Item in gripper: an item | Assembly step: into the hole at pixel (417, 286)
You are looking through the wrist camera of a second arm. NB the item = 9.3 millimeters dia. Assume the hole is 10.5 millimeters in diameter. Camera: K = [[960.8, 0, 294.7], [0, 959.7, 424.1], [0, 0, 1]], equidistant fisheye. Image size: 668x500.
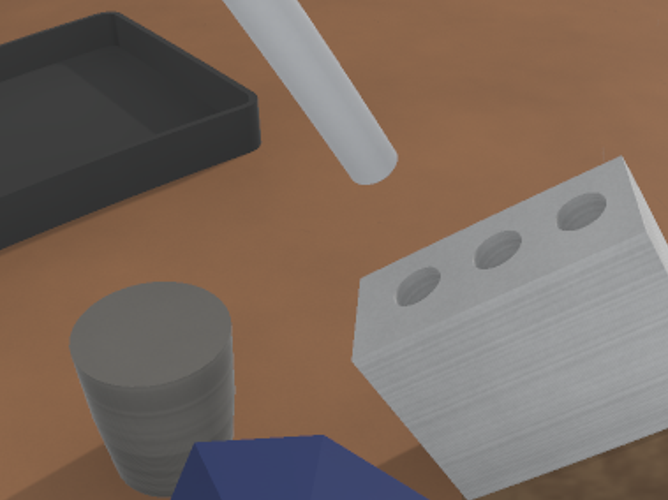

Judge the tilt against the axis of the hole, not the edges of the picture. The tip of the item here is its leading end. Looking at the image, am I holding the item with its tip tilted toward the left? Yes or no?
Yes
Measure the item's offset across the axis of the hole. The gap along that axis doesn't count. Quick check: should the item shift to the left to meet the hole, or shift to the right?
It should shift to the left.
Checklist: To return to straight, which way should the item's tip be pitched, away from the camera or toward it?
The tip should be pitched 18° toward the camera.
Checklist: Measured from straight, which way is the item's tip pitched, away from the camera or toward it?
The tip is pitched 18° away from the camera.
